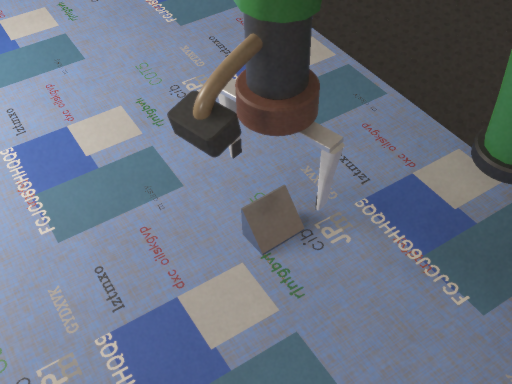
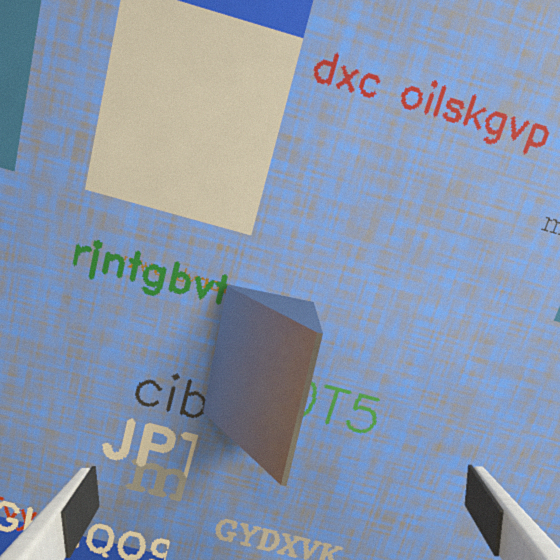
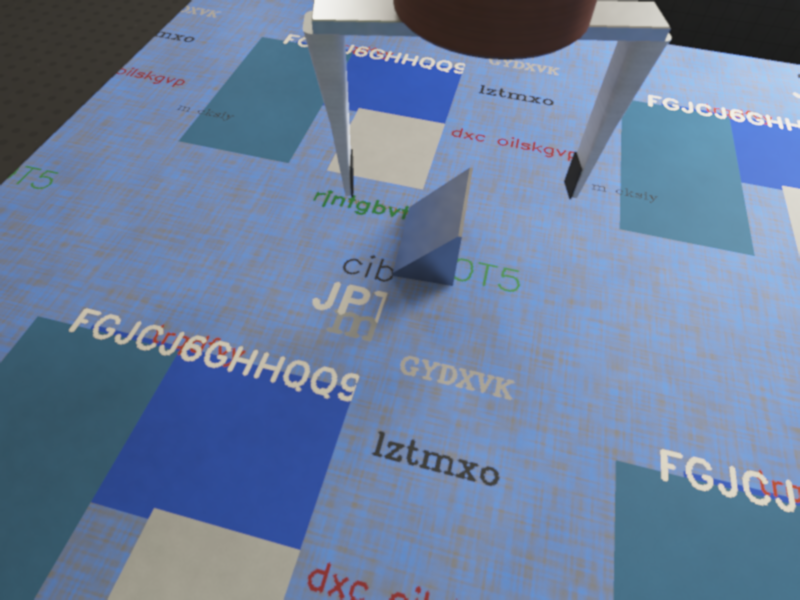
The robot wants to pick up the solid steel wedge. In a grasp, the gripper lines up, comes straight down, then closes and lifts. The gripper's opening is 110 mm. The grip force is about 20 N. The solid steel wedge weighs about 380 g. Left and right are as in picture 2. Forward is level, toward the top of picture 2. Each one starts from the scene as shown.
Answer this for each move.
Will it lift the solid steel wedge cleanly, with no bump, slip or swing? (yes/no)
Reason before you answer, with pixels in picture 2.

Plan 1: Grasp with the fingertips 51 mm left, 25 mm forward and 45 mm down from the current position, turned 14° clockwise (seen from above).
Open fingertips: [7, 318] and [287, 383]
Their height above the table: 17 mm
Way in: a finger hits the solid steel wedge at [293, 430].
Answer: no

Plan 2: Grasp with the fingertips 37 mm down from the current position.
Open fingertips: [137, 422] and [426, 421]
Their height above the table: 25 mm
Way in: clear.
The fingers overlap it by 17 mm from their tips.
Width at the pads: 19 mm
Once gripped, the pads press on it about 25° from head-on.
Weight: about 380 g
Center of mass: [268, 372], 17 mm horizontally from the middle of where it's gripped
That's more twist than the pads can resist.
Answer: no
